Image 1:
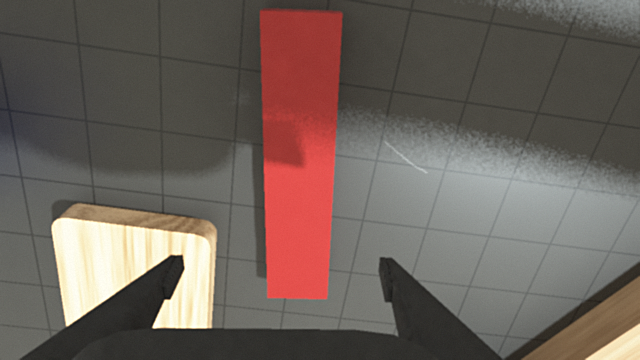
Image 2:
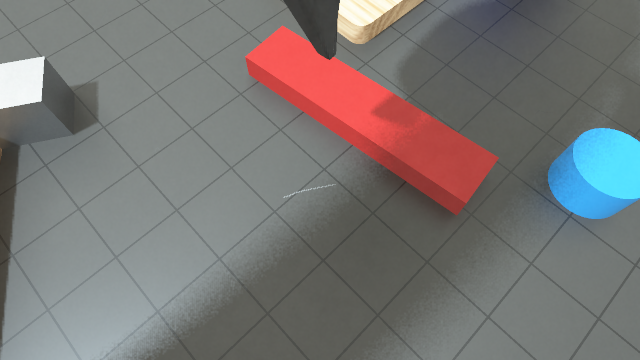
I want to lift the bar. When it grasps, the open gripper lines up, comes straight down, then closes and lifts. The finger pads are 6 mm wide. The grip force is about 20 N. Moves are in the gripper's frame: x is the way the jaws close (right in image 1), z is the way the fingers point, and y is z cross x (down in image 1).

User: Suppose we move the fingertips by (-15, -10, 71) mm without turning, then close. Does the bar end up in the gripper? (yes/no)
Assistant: no

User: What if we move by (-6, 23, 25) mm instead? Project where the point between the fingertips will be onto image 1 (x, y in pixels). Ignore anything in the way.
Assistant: (272, 270)

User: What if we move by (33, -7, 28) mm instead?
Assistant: (374, 201)

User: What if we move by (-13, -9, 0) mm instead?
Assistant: (240, 237)

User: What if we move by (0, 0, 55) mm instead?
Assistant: (291, 184)

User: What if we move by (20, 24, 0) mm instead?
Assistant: (342, 318)

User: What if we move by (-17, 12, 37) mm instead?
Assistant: (249, 228)

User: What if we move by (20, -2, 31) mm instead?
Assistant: (339, 208)
